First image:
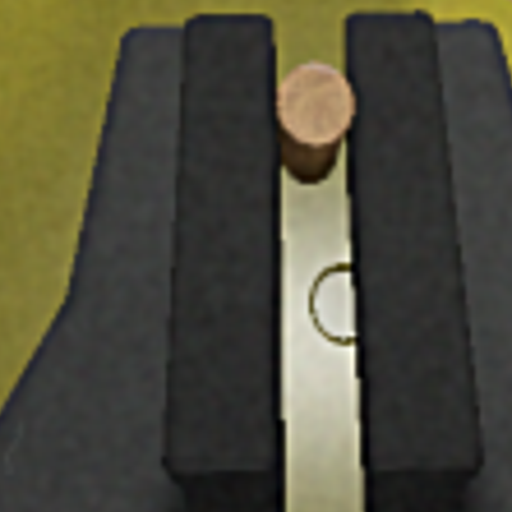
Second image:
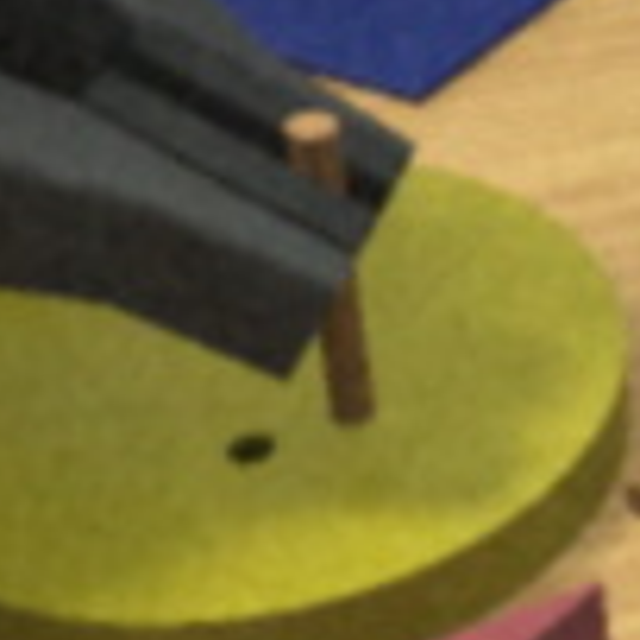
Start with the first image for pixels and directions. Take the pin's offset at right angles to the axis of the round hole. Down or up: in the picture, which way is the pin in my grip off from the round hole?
up
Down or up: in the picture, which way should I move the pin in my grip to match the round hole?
down
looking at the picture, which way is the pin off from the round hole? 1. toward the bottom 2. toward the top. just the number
2
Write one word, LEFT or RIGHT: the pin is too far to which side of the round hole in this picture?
LEFT
